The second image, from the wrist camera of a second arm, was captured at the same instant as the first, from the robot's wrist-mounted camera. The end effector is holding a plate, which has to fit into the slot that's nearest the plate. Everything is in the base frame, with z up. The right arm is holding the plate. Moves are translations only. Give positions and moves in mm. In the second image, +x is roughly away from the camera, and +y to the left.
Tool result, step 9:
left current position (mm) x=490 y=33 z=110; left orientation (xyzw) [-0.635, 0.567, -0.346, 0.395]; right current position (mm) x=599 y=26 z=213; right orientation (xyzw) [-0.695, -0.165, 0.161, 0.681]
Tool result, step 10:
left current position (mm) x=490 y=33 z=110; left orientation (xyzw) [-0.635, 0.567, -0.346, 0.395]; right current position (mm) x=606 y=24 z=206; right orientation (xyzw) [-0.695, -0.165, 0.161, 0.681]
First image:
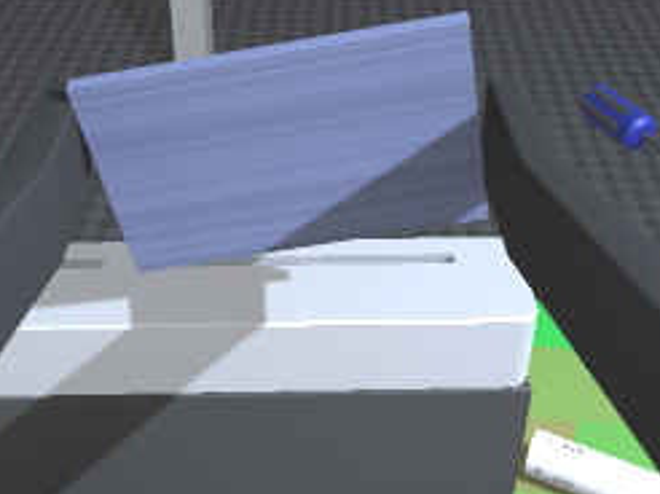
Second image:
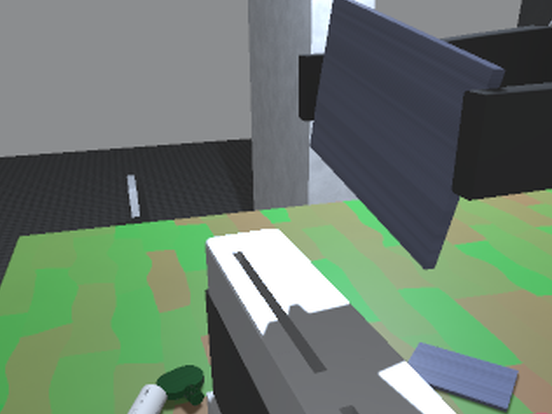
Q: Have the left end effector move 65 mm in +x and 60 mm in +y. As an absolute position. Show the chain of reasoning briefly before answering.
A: Now at x=490 y=33 z=110
Move by x=65 y=60 z=0
x: 490 + 65 = 555
y: 33 + 60 = 93
z: 110 + 0 = 110
So: x=555 y=93 z=110

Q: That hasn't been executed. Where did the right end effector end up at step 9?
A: x=599 y=26 z=213

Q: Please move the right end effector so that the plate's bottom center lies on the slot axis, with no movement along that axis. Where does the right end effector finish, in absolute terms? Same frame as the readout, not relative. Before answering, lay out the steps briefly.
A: Now at x=606 y=24 z=206
Move by x=-12 y=24 z=0
x: 606 - 12 = 594
y: 24 + 24 = 48
z: 206 + 0 = 206
So: x=594 y=48 z=206
